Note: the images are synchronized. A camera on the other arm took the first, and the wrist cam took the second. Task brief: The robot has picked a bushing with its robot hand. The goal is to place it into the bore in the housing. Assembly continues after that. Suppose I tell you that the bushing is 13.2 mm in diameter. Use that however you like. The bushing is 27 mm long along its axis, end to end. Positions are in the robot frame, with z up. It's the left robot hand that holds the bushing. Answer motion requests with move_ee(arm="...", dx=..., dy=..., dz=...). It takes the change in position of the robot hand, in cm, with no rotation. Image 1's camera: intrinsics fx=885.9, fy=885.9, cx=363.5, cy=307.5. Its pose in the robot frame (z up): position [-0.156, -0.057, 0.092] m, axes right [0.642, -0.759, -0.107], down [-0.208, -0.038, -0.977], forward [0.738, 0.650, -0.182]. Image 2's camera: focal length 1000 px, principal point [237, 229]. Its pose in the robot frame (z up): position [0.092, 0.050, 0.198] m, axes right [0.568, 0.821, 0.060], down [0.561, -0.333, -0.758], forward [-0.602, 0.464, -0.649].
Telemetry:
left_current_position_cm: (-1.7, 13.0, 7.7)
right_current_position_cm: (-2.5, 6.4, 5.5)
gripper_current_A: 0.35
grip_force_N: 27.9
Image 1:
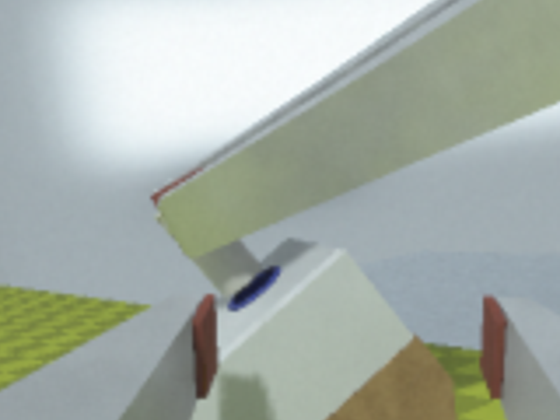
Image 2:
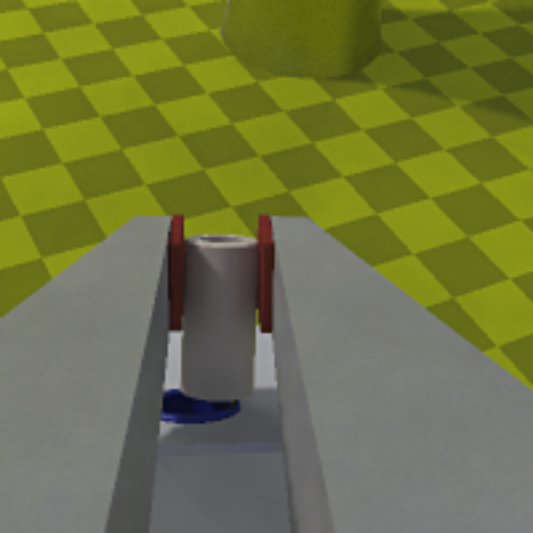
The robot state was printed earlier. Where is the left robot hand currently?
(-1.7, 13.0, 7.7)
